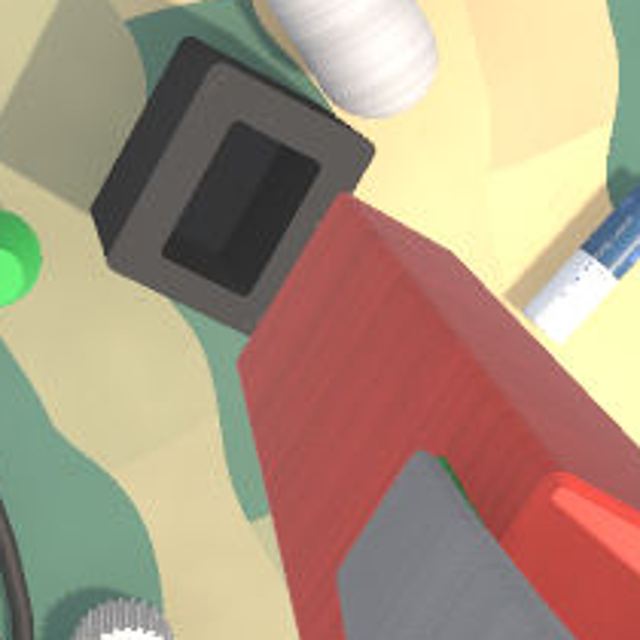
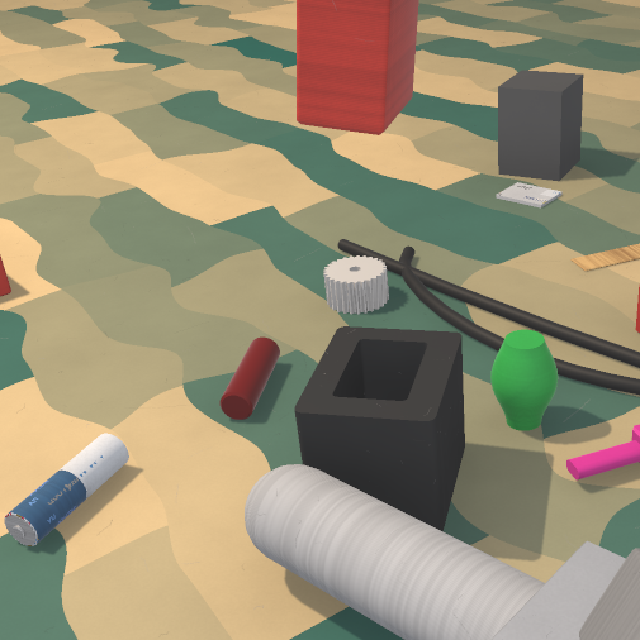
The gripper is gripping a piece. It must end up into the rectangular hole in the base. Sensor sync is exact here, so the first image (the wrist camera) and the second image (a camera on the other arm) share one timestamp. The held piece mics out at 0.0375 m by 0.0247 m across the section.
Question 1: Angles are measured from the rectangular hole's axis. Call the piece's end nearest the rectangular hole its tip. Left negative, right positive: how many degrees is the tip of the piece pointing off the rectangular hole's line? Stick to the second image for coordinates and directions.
-6.9°
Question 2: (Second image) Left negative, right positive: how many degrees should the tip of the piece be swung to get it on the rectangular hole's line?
6.9°
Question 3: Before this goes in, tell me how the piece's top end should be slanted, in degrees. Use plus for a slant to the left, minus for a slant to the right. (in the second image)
+6.9°
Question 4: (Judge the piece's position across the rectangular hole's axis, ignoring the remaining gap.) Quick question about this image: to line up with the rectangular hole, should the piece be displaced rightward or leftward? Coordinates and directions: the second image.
It should be displaced rightward.
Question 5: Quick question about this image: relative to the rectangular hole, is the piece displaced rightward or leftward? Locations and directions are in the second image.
It's displaced leftward.
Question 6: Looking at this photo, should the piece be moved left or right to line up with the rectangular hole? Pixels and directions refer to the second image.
It should be moved right.
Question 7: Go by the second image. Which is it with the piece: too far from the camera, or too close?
Too close to the camera, 4.6 mm.
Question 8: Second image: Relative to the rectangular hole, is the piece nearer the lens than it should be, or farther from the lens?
Nearer
